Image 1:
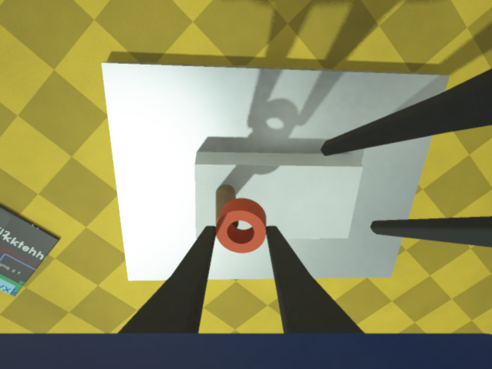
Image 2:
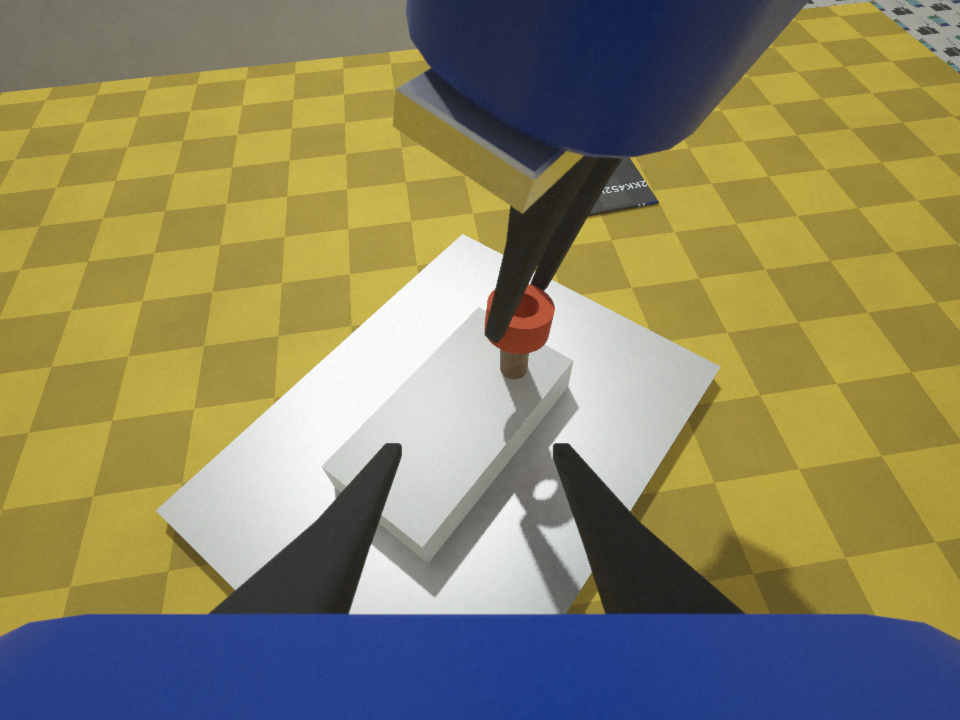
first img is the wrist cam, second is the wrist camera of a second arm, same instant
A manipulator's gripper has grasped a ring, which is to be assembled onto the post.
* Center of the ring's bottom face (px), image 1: (242, 218)
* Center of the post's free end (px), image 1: (227, 223)
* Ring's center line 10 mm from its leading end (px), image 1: (240, 231)
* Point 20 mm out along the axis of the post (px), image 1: (228, 251)
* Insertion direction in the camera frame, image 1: [-0.07, -0.43, 0.90]
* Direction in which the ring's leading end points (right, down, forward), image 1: [0.09, -0.42, 0.90]
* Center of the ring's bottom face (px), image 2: (516, 330)
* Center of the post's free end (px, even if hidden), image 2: (516, 317)
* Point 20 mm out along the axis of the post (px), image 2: (518, 274)
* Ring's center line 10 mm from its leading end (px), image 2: (520, 306)
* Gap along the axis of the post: 3.3 mm
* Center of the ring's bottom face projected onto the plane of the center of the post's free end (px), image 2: (516, 337)
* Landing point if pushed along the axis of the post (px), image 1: (242, 214)

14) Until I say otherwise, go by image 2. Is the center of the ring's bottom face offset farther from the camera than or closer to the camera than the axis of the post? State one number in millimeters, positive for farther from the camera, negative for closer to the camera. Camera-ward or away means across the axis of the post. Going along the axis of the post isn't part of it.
-7.9

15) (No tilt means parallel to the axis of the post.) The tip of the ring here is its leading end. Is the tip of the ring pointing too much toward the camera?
Yes

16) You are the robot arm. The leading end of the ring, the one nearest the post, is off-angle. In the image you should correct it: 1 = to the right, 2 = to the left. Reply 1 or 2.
1

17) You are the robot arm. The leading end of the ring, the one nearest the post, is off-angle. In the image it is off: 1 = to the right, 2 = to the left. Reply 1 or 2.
2
